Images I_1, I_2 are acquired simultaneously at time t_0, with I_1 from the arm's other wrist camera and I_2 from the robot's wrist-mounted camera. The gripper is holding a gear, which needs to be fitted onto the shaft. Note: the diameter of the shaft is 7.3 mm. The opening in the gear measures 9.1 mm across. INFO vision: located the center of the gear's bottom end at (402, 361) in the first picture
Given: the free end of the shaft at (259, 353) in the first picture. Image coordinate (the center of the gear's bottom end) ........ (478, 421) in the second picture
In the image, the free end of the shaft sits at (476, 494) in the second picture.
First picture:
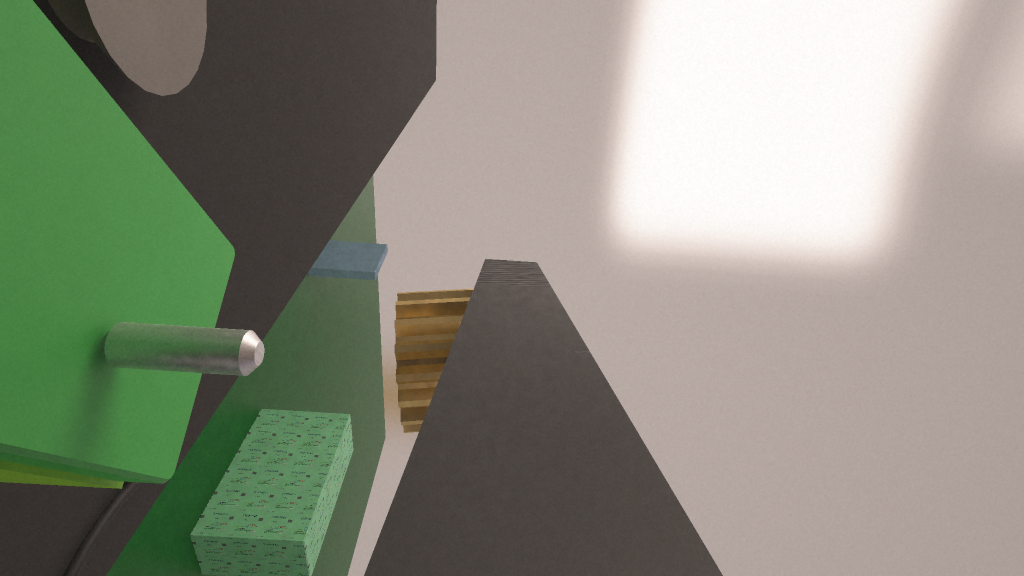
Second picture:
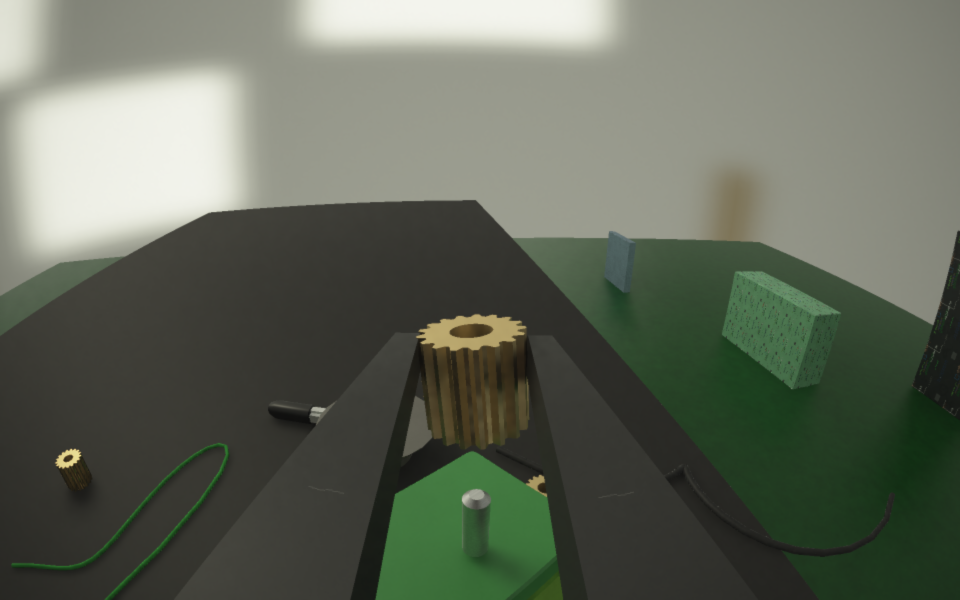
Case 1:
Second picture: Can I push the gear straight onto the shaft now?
No. Tilt the gear's back end 5° right and 6° towards the camera, pivoting on its leading end. Then slide it straight on.
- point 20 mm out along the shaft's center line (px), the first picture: (384, 361)
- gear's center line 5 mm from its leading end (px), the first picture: (433, 359)
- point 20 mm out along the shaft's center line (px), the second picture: (478, 433)
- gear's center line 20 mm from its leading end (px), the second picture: (471, 338)
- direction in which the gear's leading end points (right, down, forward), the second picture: [0.07, 0.96, 0.26]
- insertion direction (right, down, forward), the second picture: [-0.02, 0.93, 0.36]
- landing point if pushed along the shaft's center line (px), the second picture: (476, 493)
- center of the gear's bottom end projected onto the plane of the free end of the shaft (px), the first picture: (260, 352)
